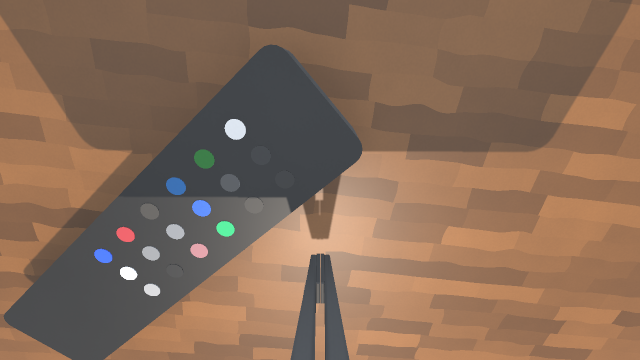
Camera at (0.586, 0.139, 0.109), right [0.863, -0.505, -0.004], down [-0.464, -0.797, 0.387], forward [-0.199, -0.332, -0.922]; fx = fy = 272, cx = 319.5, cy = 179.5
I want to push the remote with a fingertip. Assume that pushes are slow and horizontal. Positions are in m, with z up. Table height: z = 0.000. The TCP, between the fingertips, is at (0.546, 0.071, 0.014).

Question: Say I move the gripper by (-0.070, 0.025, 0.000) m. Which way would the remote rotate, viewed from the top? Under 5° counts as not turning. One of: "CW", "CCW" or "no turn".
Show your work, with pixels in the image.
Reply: The push goes from (320, 262) to (162, 286).
In the image, it goes mostly left.
The center of mass is at (169, 234). Projected to the push's height, it's at (164, 240).
The push's line passes below the center of mass.
Pushing left, below the center of mass, turns it clockwise.
Answer: CW

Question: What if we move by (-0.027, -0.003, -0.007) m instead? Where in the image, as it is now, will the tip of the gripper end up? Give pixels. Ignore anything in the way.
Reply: (274, 279)

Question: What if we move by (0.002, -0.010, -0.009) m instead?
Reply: (334, 261)
